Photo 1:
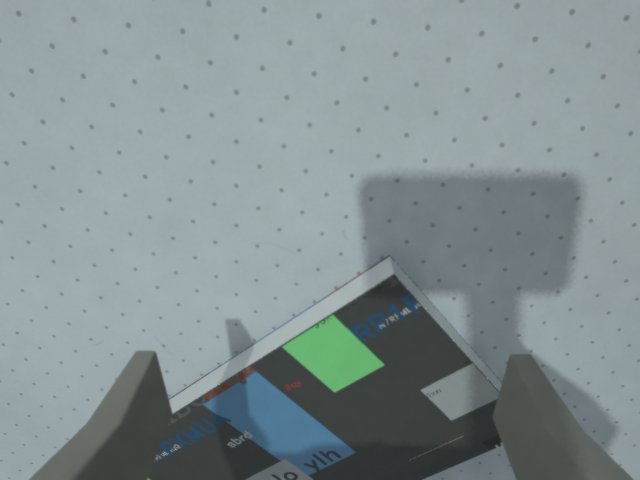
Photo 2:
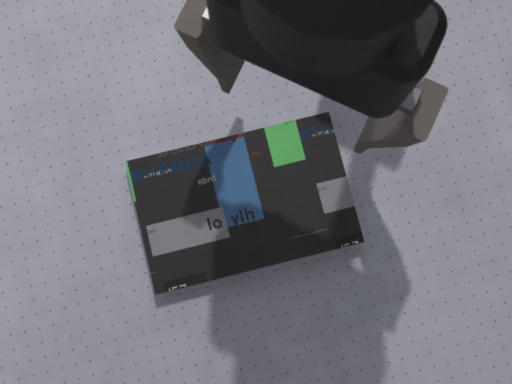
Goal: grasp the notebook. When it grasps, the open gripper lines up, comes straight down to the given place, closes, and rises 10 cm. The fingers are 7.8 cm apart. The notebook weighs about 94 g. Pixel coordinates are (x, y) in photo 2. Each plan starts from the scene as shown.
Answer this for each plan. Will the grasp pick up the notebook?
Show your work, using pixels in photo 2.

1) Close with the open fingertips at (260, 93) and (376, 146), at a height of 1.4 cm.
Way in: clear.
Between the pads: nothing. They close 0.3 cm short of it.
Answer: No.

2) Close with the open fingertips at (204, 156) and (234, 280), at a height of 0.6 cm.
Way in: a finger hits the notebook at (220, 149).
Answer: No.
